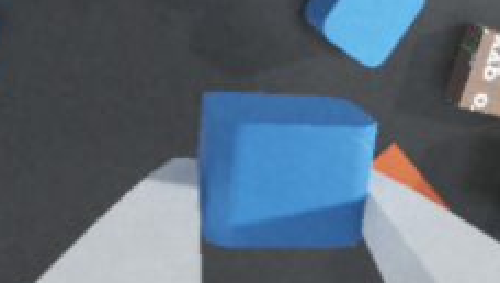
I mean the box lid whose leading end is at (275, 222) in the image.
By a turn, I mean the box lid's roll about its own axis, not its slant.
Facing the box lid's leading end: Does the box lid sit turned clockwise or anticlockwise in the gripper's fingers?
clockwise

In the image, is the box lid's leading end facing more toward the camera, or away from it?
away
